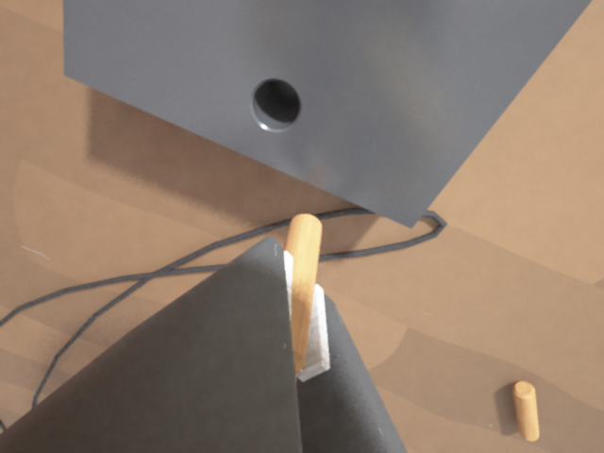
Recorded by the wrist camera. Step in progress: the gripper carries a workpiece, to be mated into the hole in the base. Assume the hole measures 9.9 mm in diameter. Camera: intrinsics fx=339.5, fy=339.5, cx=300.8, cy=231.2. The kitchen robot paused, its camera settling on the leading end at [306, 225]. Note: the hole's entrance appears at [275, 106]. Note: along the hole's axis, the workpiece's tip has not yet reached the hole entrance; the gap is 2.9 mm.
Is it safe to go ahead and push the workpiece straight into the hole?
Not yet. Shift the workpiece 14.9 mm left and 23.8 mm to the near side. Then push it straight in.
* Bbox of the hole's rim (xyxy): [252, 81, 299, 130]
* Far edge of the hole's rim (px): [269, 128]
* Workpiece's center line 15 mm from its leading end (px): [298, 265]
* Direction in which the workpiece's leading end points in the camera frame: [0.12, -0.58, 0.81]
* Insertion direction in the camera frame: [0.12, -0.58, 0.81]
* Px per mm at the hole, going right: 4.9
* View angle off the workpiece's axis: 35°
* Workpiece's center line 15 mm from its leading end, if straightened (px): [298, 265]
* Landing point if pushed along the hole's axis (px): [307, 218]
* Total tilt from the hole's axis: 0°
